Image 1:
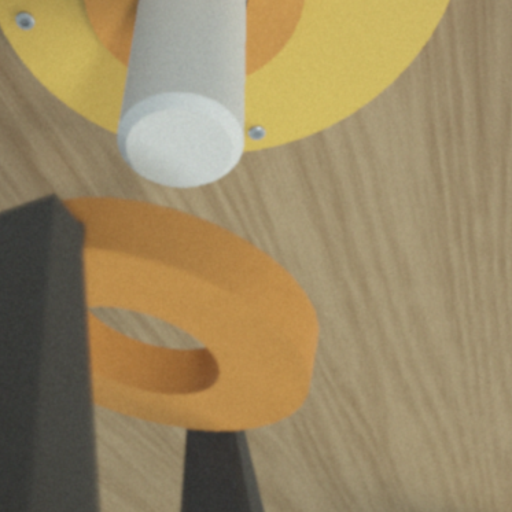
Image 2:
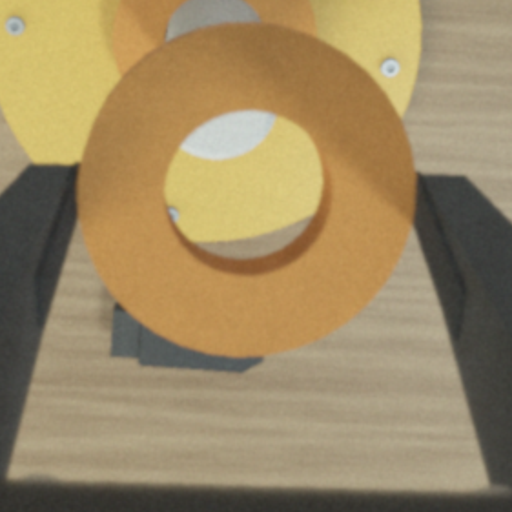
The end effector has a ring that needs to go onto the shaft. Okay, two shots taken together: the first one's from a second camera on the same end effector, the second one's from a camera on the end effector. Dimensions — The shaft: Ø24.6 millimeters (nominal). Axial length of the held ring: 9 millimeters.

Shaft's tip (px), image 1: x=179, y=150
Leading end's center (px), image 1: x=152, y=306
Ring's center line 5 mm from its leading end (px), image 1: x=143, y=333
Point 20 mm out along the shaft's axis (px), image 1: x=171, y=230
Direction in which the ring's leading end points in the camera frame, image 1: [0.28, -0.81, 0.52]
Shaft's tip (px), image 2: x=217, y=105
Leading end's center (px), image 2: x=243, y=181
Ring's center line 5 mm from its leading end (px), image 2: x=246, y=189
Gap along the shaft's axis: 38.3 mm
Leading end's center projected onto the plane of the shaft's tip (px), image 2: x=236, y=105
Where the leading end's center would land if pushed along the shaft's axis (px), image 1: x=170, y=137
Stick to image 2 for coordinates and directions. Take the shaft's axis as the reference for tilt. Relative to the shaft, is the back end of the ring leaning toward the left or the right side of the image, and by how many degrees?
Toward the right side, 4 degrees
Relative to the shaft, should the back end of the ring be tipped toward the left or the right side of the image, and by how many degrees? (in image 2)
Toward the left side, 4 degrees
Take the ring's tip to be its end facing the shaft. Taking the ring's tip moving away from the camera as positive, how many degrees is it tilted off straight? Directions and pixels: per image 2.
10°
